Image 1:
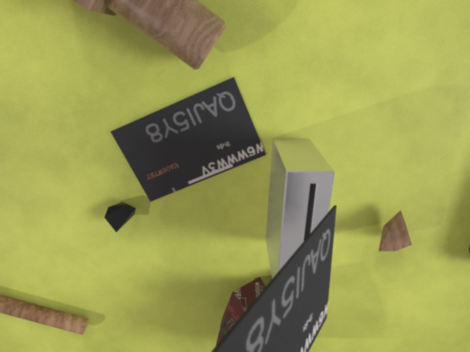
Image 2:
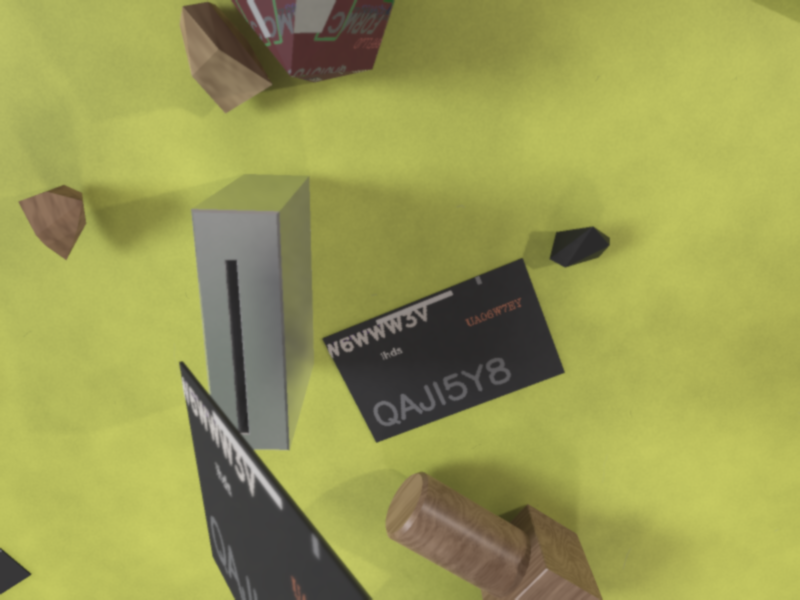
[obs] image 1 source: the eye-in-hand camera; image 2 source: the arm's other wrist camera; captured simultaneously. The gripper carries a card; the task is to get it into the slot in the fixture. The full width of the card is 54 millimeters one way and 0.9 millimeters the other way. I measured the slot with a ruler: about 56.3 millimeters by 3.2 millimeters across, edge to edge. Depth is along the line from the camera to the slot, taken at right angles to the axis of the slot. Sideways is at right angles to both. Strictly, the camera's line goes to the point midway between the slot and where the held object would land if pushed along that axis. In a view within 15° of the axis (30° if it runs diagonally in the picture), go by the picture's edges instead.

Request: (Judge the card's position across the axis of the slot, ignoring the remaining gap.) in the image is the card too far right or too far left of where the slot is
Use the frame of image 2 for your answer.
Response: too far right
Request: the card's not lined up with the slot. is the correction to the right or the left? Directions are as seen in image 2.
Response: to the left
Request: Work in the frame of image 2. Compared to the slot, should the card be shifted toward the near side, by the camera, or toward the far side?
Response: Toward the near side, 8.5 mm.
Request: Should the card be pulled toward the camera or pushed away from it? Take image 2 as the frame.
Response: pulled
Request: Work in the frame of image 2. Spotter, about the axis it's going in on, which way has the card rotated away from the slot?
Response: Counterclockwise
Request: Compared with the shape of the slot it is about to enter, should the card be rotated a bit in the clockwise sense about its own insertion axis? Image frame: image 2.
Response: Yes
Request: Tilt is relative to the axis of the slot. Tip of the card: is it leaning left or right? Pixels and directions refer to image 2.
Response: Left.
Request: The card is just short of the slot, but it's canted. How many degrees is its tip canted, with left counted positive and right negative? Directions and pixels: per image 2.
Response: +27.7°
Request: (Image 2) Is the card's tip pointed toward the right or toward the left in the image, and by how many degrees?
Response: Toward the left, 27.7°
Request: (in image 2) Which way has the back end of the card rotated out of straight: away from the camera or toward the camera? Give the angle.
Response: Toward the camera, 19.7°
